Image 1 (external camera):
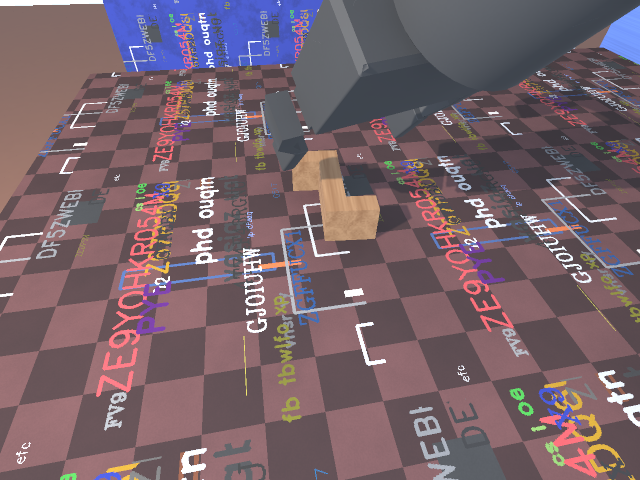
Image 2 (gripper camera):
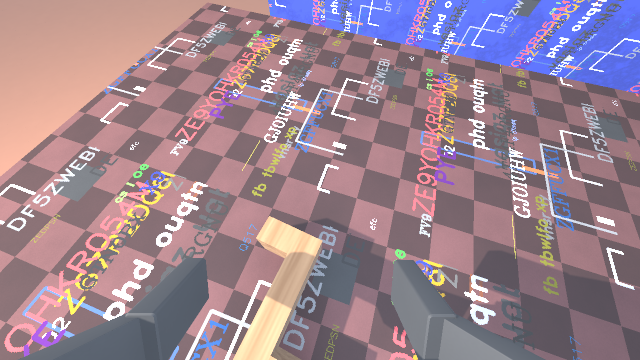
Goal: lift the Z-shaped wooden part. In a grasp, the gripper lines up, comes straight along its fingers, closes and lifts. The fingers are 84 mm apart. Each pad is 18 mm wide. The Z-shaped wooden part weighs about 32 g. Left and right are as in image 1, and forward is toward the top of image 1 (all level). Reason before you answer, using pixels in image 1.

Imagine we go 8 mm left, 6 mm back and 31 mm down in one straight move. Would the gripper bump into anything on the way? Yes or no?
Path of the gripper's tip: (341, 139) to (330, 179)
Height above the table: 53 mm to 22 mm
Nothing is in the way.
Answer: No
